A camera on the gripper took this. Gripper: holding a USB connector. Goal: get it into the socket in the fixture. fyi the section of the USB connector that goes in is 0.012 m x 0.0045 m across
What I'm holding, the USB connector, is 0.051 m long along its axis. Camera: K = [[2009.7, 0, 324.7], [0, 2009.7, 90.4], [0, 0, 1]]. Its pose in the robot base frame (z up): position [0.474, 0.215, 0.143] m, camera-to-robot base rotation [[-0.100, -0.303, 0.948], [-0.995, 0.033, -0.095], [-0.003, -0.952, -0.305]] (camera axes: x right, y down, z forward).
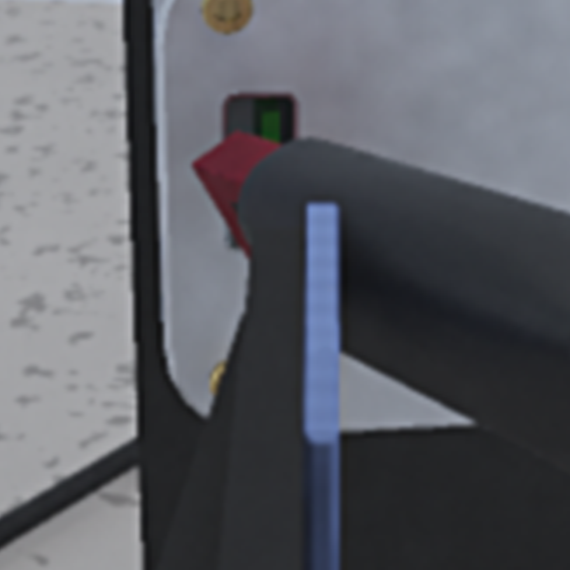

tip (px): x=253, y=212
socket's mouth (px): x=261, y=173
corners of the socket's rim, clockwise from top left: x=226, y=98, x=293, y=96, x=294, y=247, x=229, y=250
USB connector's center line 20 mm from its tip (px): x=370, y=260
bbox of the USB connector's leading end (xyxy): [188, 128, 315, 295]
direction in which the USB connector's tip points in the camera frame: [-0.41, -0.10, 0.91]
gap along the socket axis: 10.9 mm
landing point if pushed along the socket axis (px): x=243, y=162
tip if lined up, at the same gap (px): x=271, y=224
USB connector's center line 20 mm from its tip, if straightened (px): x=273, y=325
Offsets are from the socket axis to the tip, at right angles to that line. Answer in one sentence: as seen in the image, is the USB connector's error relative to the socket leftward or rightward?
Its error is leftward.
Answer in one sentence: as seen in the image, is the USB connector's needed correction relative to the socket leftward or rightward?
Its needed correction is rightward.
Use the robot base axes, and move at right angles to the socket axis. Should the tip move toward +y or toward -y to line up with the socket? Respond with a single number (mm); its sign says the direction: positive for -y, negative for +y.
+1.4
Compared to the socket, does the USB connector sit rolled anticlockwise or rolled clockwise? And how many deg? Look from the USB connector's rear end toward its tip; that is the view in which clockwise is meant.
28° anticlockwise
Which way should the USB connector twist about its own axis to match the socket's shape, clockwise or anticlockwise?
clockwise
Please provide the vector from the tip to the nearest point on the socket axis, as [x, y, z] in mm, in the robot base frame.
[0.0, -1.4, -1.0]
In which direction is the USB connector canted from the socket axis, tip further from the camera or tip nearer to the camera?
further
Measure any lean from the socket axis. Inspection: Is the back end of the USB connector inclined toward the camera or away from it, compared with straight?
The back end is inclined 8° toward the camera.
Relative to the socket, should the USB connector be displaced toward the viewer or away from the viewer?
Away from the viewer
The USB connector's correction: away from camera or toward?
Away from the camera.
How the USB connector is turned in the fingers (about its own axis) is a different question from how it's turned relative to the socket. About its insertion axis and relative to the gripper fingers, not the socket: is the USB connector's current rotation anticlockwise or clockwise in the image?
anticlockwise
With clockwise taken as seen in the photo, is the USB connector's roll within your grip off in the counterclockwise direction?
Yes
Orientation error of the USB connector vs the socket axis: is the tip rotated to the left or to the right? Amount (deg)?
20° left
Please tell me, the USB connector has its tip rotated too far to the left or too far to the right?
Too far to the left.
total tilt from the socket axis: 21°
